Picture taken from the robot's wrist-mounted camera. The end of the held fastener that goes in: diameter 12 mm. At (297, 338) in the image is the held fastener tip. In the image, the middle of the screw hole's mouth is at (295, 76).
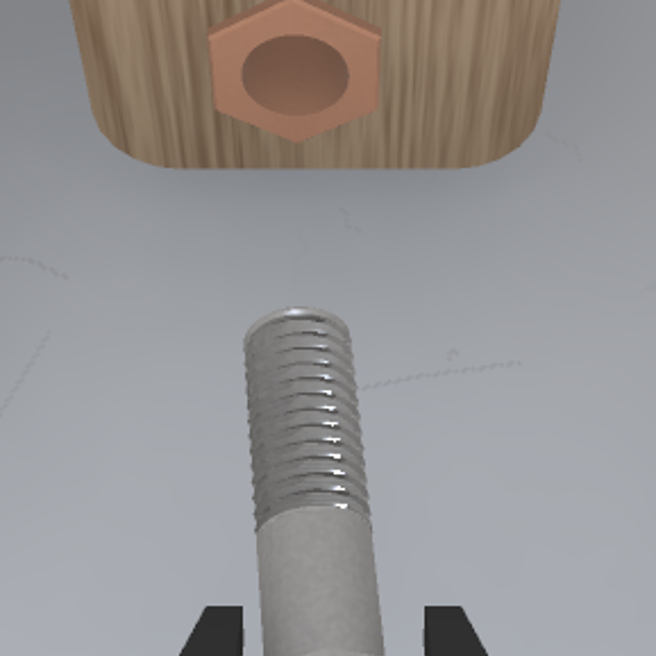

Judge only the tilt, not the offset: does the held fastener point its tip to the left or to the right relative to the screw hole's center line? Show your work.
Tip at (297, 338)
30 mm back along its center line: (318, 582)
If it were straight, that would be at (293, 587)
The difference has a component of 24.4 px to the right
At about 10.11 px/mm, that's 24.4 / 10.11 = 2.4 mm
Its tail end leans asin(2.4 / 30) = 5° that way, so its tip points to the left
=> left
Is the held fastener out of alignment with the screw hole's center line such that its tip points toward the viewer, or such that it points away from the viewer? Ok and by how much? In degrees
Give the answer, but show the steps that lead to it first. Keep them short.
Tip at (297, 338)
30 mm back along its center line: (318, 582)
If it were straight, that would be at (293, 587)
The difference has a component of 4.0 px toward the viewer
At about 4.37 px/mm, that's 4.0 / 4.37 = 0.9 mm
Its tail end leans asin(0.9 / 30) = 2° that way, so its tip points away from the viewer
=> 2° away
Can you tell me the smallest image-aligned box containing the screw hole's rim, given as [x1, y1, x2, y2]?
[241, 35, 348, 115]
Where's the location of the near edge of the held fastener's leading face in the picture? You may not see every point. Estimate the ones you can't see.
(297, 304)
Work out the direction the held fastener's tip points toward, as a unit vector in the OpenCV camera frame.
[-0.08, -0.87, 0.48]
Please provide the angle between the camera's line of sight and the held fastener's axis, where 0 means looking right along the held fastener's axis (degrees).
53
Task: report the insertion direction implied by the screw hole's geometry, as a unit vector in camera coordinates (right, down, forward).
[0.00, -0.89, 0.46]
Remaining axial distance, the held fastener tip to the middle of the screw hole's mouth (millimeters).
39.1 mm
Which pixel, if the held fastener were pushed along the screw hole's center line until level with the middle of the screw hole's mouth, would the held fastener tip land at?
(300, 72)
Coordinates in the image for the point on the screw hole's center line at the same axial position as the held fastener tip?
(290, 341)
